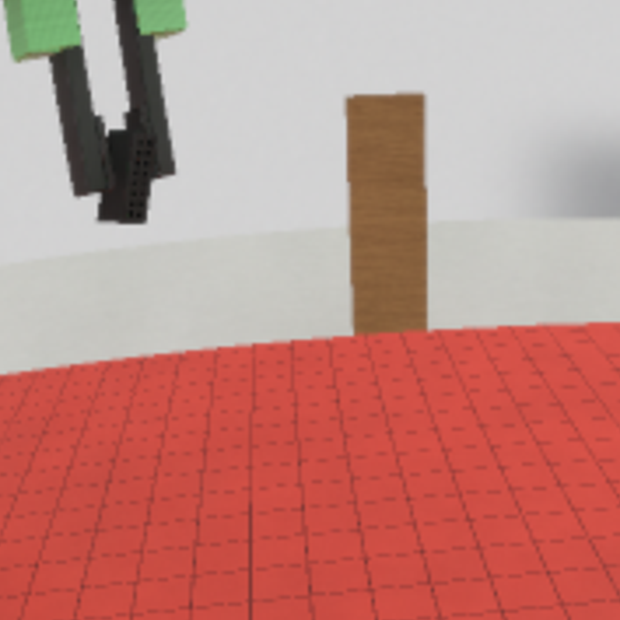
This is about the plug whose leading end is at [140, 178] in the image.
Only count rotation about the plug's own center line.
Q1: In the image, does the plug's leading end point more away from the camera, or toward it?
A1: toward
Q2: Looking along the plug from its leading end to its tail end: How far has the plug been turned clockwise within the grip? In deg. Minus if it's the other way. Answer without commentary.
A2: 15.6
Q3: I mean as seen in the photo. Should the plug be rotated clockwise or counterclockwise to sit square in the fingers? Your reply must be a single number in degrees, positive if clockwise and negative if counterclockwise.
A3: -15.6
